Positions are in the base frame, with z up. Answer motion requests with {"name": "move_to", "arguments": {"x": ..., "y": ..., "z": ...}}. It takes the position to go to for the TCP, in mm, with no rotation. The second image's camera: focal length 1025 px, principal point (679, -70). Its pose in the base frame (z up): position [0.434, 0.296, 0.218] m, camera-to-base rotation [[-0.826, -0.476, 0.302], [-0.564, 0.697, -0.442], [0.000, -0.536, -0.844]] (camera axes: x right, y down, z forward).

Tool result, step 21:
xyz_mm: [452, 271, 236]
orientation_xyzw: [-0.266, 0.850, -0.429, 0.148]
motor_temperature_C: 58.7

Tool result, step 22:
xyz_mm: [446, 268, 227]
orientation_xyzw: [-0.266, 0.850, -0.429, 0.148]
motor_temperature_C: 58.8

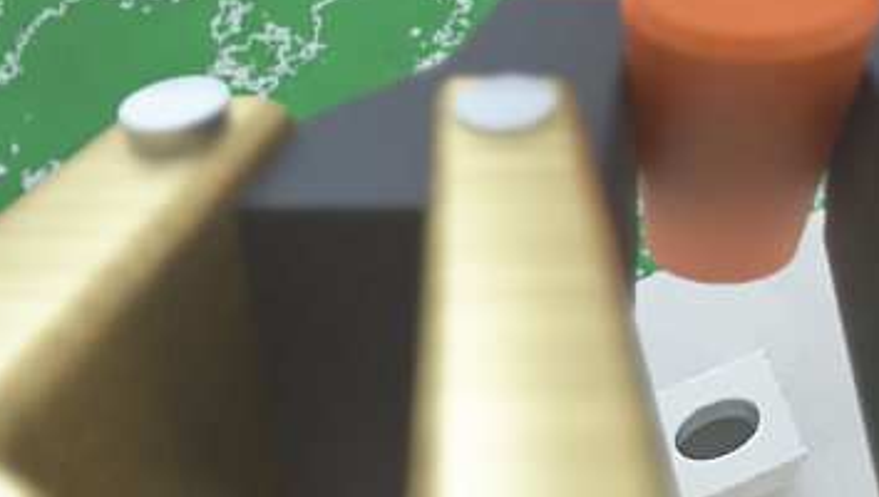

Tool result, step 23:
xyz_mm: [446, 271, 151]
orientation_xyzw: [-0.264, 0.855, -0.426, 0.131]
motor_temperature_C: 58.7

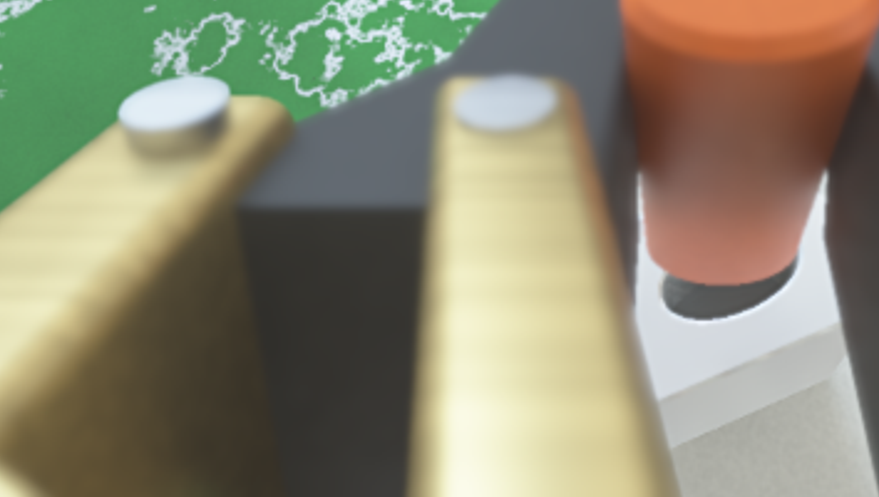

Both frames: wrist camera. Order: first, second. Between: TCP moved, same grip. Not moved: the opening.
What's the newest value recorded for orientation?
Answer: [-0.264, 0.855, -0.426, 0.131]
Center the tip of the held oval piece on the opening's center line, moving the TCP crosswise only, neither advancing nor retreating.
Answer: {"name": "move_to", "arguments": {"x": 445, "y": 270, "z": 151}}
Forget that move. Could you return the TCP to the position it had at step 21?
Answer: {"name": "move_to", "arguments": {"x": 452, "y": 271, "z": 236}}
